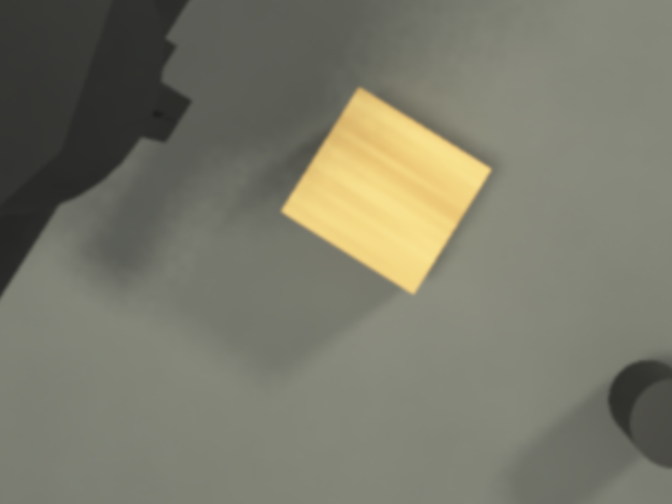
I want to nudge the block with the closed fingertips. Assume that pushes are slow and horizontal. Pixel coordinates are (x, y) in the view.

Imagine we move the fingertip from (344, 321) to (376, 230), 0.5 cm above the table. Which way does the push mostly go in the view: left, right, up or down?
up

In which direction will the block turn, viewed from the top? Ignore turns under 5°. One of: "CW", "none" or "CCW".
none
